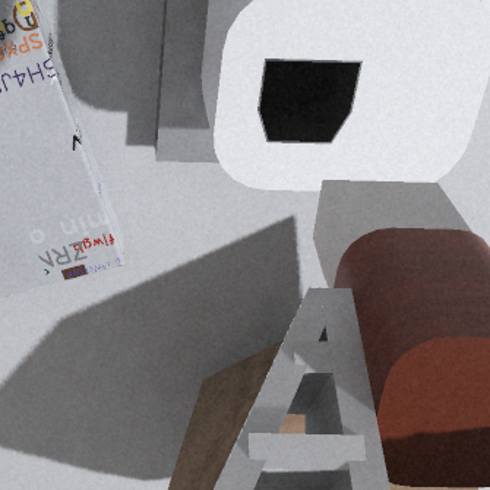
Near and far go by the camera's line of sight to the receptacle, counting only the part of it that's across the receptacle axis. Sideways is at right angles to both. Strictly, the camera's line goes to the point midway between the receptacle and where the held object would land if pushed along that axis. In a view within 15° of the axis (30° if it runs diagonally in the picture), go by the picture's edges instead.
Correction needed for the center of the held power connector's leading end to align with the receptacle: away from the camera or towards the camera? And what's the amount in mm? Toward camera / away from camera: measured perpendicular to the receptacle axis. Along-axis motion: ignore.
2.1 mm away
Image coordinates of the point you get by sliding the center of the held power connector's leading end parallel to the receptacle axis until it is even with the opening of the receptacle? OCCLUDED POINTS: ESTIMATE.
[310, 87]
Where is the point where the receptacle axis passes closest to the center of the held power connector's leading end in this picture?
[363, 245]
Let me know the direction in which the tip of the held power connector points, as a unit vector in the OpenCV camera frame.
[-0.01, -0.59, 0.81]
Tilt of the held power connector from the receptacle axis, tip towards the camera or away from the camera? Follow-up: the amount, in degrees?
5° away
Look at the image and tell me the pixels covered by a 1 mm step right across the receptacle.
6.4
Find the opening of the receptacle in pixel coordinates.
[306, 102]
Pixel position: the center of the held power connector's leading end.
[369, 228]
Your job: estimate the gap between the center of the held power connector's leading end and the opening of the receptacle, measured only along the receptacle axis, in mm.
43.1
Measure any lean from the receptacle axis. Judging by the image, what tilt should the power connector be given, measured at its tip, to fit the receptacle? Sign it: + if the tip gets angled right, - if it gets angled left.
2°
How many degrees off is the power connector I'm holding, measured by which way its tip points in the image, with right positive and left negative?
-2°
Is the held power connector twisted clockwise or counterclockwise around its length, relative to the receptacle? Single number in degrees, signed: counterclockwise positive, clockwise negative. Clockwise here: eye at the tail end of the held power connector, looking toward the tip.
0
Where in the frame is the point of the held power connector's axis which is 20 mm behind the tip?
[410, 308]
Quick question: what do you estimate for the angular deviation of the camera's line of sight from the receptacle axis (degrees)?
27
